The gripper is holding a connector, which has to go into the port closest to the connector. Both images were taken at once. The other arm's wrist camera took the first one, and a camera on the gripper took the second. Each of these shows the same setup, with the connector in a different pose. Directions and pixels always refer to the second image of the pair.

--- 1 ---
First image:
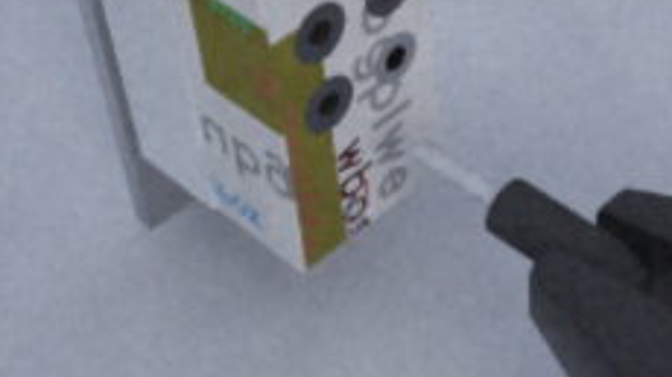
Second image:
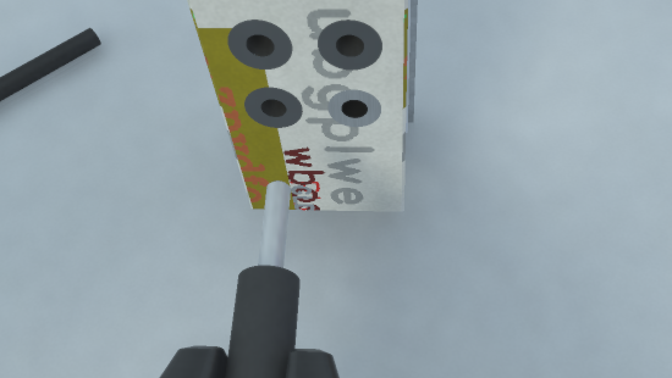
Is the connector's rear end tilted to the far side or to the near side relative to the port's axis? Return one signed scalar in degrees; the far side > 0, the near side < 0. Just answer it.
1
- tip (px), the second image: [279, 185]
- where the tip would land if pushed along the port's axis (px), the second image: [289, 110]

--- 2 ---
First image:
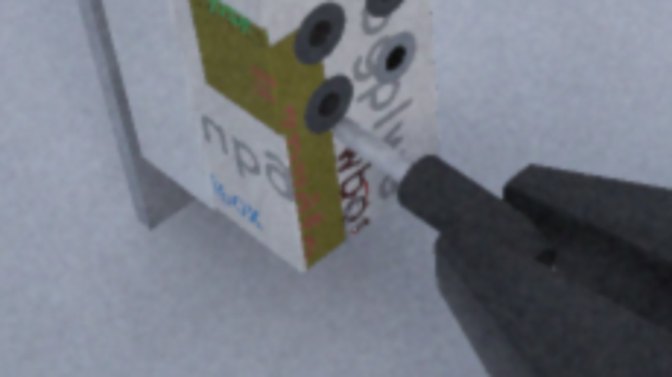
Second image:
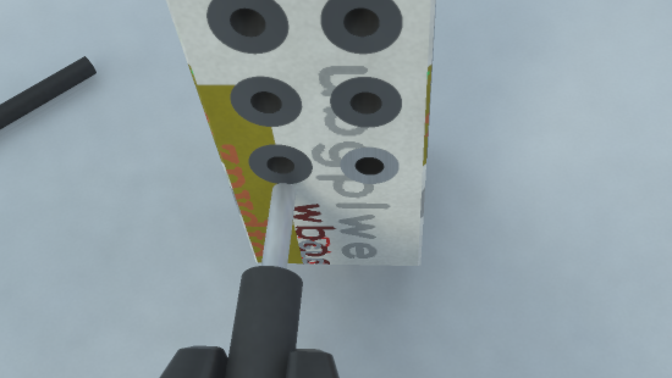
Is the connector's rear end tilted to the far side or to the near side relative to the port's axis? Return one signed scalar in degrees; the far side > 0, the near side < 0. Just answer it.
0
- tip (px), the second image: [284, 187]
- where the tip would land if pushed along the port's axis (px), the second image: [285, 180]
